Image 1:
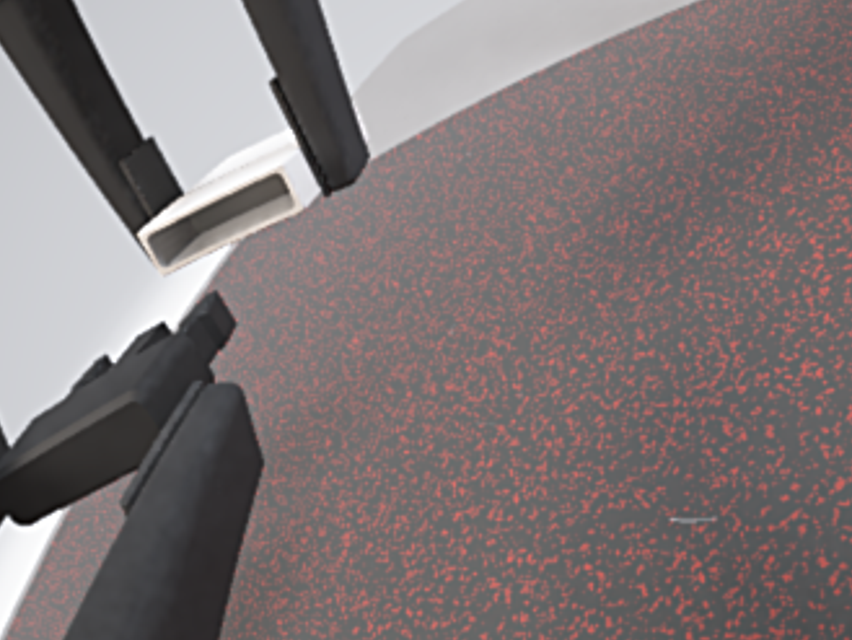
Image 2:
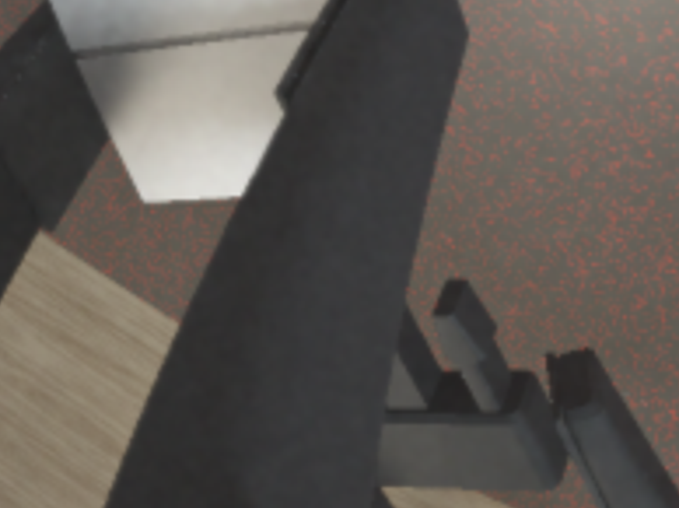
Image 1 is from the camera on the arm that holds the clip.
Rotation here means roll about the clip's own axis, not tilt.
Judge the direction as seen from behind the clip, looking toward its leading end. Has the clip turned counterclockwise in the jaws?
Yes
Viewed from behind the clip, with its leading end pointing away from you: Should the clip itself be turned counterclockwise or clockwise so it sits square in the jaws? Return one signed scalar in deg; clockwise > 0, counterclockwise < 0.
+19
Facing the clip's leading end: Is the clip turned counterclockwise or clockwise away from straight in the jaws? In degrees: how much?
19° clockwise
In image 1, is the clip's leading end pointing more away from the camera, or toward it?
Away
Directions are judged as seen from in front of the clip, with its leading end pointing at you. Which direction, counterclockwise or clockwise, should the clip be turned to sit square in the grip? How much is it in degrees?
19° counterclockwise
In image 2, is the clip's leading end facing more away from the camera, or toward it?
Toward
